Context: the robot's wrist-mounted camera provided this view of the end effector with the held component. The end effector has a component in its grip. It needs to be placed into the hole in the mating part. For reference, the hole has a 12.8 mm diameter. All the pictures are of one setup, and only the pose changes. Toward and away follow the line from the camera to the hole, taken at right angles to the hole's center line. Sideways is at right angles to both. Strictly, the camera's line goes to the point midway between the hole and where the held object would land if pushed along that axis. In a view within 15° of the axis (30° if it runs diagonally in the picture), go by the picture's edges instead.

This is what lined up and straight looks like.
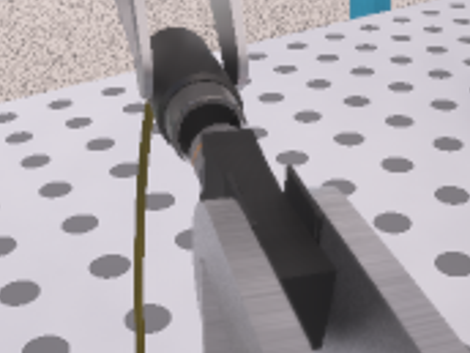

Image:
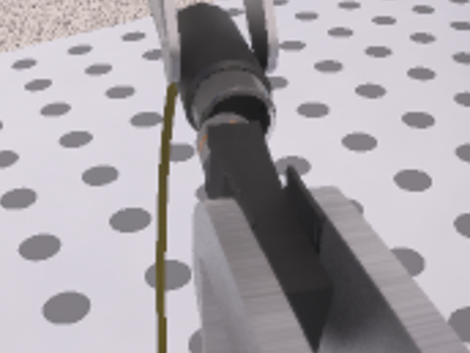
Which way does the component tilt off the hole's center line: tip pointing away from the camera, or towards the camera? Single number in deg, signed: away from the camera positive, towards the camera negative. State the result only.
0
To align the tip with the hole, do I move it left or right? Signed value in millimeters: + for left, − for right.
-3.6
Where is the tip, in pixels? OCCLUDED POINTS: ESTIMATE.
[223, 136]

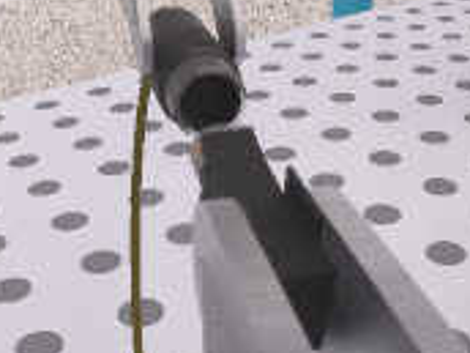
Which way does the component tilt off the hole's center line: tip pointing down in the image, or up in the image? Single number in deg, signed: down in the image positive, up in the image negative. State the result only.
-1
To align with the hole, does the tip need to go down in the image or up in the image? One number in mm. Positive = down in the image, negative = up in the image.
-4.8
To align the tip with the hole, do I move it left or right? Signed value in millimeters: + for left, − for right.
-0.8
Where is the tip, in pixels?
[217, 148]

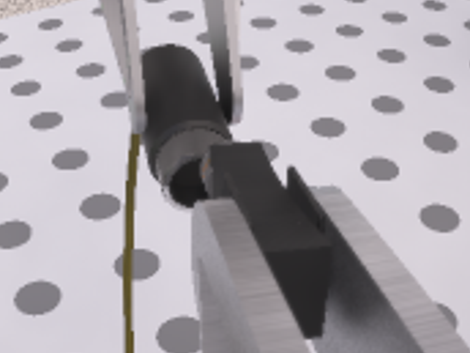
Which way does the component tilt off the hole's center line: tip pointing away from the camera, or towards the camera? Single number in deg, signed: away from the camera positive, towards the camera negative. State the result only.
18
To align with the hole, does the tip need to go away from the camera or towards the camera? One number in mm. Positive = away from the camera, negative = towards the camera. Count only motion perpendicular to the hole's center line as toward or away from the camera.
3.7
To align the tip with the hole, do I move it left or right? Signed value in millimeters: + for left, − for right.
6.3
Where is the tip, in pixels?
[228, 165]

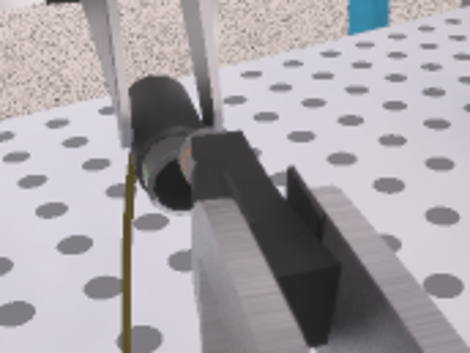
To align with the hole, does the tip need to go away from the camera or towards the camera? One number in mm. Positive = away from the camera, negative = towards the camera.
10.7
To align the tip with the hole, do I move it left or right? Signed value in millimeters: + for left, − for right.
6.6
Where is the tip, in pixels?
[205, 151]

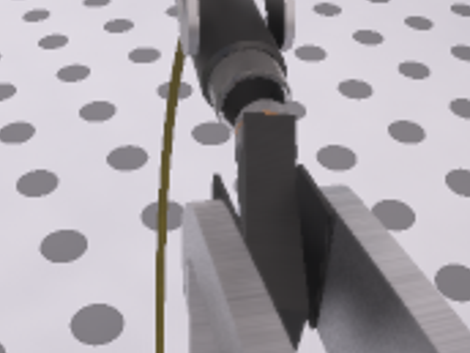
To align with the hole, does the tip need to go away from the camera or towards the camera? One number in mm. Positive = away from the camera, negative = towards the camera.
1.8
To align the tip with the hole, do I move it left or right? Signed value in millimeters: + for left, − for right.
0.9
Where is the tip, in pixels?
[265, 121]

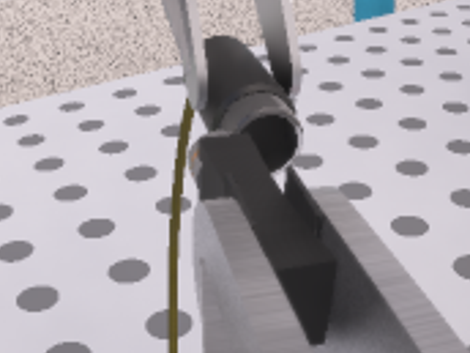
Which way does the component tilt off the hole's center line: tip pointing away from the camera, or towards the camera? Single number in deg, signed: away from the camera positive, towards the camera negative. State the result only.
2
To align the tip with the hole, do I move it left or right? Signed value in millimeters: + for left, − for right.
-10.0
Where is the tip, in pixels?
[214, 155]
